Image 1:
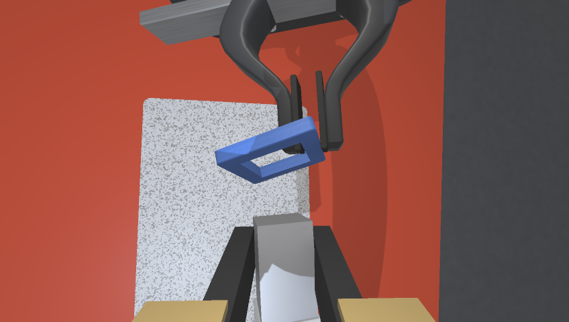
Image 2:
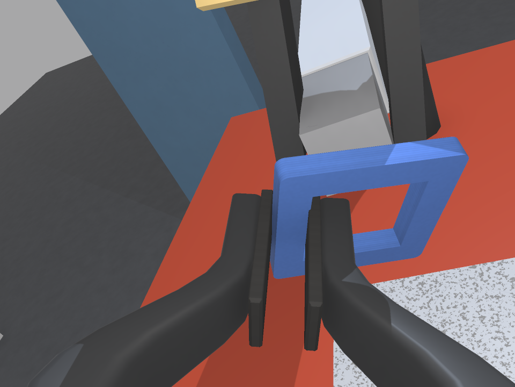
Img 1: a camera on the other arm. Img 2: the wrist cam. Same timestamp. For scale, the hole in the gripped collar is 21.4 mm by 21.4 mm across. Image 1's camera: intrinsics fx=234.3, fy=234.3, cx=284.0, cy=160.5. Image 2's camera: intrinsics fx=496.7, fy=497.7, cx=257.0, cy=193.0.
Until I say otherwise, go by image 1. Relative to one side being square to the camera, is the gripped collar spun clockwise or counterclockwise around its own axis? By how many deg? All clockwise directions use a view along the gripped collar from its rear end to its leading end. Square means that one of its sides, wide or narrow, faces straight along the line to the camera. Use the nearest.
clockwise, 11°
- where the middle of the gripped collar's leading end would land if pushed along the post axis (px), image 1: (281, 219)
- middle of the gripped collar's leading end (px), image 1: (278, 162)
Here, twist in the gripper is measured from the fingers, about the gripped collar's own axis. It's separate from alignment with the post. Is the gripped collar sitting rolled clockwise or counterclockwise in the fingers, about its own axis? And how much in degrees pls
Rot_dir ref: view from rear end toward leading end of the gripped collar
clockwise, 2°
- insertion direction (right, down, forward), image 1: [0.05, 1.00, -0.06]
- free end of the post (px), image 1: (280, 218)
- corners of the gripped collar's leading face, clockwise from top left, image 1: (214, 165), (316, 128), (326, 160), (254, 184)
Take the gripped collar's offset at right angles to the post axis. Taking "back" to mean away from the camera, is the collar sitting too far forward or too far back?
too far forward
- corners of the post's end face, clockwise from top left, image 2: (299, 135), (380, 107), (402, 174), (326, 196)
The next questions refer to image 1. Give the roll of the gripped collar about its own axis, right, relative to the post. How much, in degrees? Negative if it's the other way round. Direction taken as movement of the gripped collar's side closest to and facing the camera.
-24
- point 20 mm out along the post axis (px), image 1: (277, 165)
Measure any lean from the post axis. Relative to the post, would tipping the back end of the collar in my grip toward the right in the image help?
Yes
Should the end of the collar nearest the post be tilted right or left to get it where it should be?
left
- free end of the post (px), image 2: (351, 155)
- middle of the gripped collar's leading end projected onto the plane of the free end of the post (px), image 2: (348, 148)
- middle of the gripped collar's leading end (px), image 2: (353, 204)
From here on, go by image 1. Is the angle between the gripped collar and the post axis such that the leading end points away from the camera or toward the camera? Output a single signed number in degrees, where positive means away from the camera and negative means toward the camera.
-18
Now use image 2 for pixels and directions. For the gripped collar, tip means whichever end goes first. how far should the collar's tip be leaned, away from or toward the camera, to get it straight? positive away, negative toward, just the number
+17°
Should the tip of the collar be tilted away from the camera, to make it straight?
Yes
